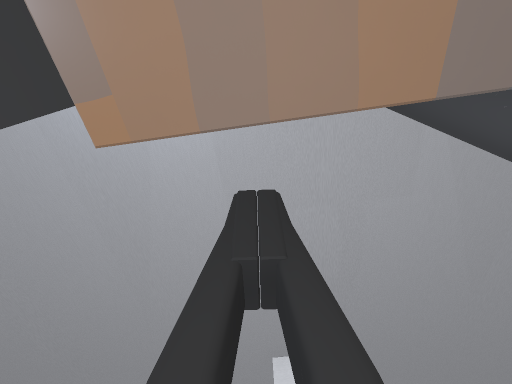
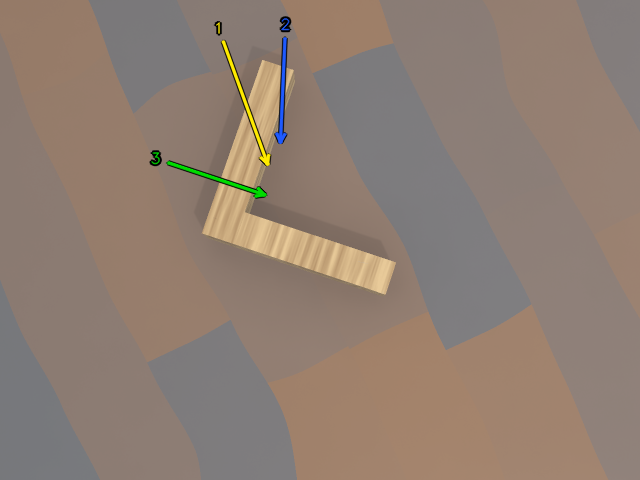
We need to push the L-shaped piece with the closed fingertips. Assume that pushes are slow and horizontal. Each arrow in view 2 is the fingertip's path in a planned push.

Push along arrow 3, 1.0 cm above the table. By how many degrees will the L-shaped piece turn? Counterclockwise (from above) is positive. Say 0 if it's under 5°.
0
